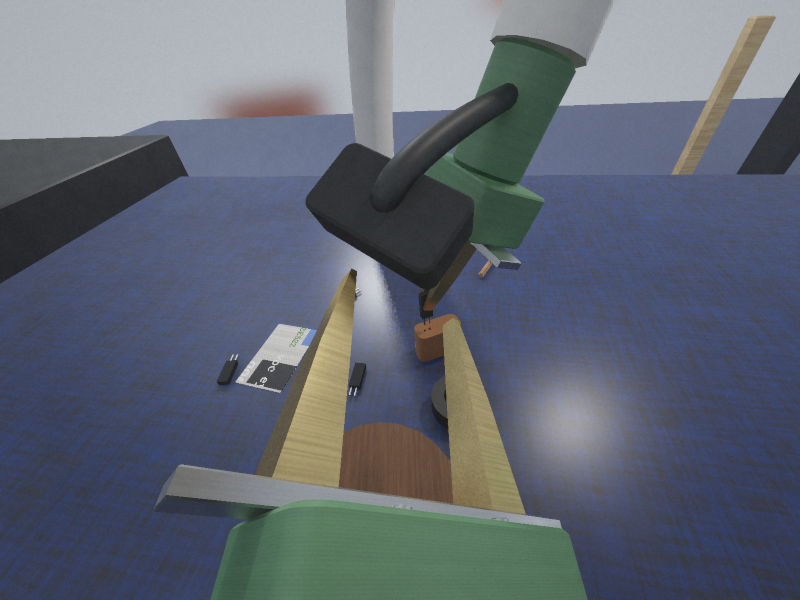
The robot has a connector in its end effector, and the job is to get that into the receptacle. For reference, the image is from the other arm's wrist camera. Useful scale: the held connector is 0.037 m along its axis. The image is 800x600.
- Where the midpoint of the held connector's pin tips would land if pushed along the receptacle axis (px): (427,329)
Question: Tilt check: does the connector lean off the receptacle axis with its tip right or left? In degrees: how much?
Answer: 2° right
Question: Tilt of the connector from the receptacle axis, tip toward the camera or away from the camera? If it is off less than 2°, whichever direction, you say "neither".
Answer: Toward
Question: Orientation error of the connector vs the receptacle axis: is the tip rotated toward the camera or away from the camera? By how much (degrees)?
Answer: 6° toward
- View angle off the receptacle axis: 43°
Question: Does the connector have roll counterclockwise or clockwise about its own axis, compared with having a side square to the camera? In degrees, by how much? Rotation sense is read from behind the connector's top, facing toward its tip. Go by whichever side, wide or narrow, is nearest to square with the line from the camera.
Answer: Can't tell exactly from this view: somewhere between 4° counterclockwise and 49° counterclockwise. I'd look again from closer, or from another side.
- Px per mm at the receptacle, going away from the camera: 0.7
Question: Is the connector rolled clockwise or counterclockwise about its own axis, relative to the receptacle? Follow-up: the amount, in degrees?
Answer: Hard to tell from this view: somewhere between 22° clockwise and 23° counterclockwise. A closer look or another angle would help.
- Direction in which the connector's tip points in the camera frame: [0.10, 0.81, 0.58]
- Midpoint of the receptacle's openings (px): (427,329)
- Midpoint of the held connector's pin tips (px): (427,323)
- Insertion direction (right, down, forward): [0.07, 0.74, 0.67]
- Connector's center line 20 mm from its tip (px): (426,307)
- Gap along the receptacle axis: 8.6 mm
